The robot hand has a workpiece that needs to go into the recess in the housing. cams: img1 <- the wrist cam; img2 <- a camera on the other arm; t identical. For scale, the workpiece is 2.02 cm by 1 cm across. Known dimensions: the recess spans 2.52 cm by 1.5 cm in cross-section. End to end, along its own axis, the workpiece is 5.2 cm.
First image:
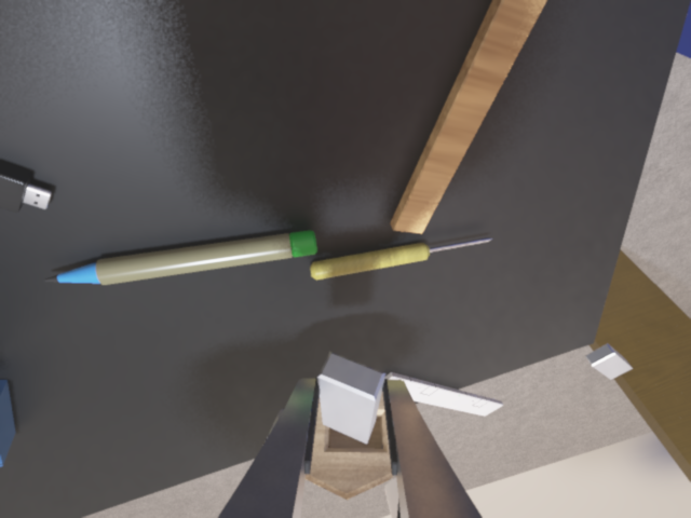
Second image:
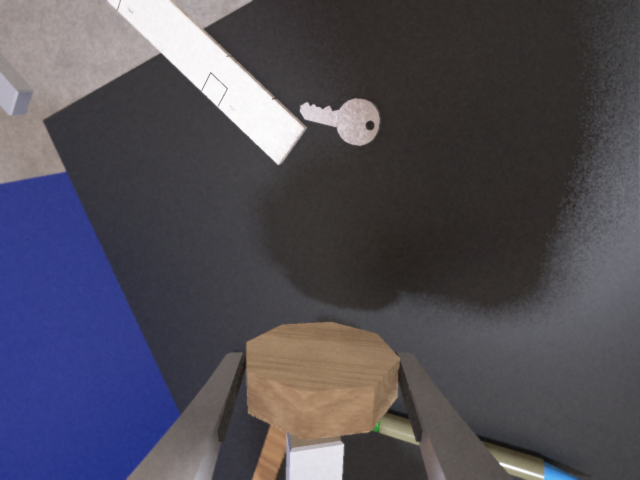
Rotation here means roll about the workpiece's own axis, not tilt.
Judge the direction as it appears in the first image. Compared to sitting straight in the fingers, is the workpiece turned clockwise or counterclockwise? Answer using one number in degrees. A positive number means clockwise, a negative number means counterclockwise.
22
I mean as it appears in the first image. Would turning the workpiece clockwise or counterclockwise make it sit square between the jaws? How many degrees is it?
22 degrees counterclockwise
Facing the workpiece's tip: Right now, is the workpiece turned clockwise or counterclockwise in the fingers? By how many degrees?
22 degrees counterclockwise
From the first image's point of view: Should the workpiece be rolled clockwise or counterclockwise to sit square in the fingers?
Counterclockwise
